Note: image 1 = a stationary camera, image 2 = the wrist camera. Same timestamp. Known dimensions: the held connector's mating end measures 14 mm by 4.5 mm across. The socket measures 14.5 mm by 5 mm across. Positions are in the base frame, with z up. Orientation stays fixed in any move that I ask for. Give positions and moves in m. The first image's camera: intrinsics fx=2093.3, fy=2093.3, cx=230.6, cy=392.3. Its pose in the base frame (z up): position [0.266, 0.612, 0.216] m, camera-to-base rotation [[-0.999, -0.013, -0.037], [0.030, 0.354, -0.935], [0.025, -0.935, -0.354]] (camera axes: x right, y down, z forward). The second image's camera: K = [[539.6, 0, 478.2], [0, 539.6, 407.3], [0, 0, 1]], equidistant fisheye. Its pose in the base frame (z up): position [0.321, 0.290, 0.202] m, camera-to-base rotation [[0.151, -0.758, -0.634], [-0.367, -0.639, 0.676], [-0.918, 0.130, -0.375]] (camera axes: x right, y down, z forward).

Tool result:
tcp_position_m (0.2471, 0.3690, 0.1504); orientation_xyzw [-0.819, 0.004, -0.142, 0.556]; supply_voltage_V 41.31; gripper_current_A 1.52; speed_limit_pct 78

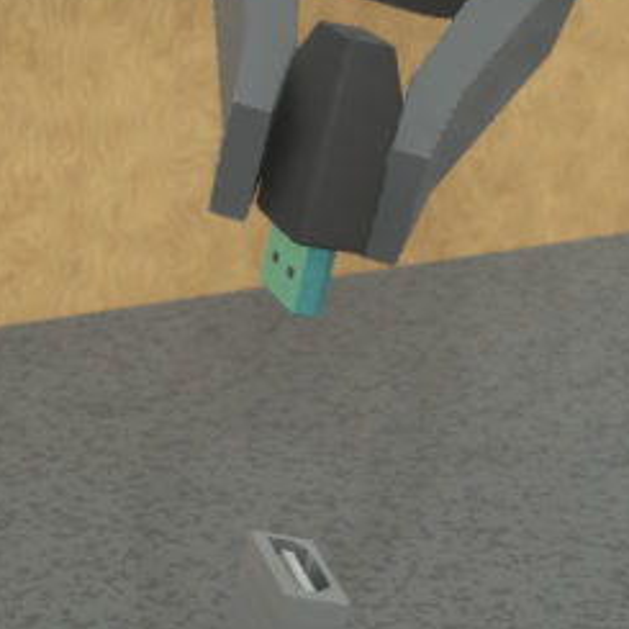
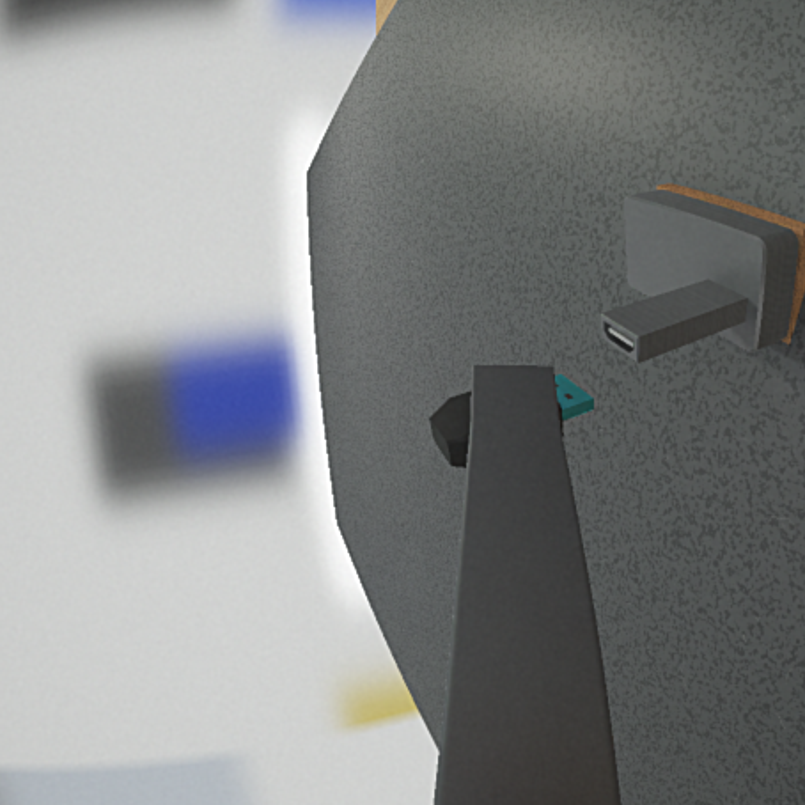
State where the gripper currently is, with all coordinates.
(0.2471, 0.3690, 0.1504)

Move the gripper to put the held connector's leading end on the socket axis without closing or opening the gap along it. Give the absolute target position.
(0.2401, 0.3888, 0.1496)

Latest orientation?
[-0.819, 0.004, -0.142, 0.556]

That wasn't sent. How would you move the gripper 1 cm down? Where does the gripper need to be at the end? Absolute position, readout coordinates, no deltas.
(0.2471, 0.3690, 0.1404)
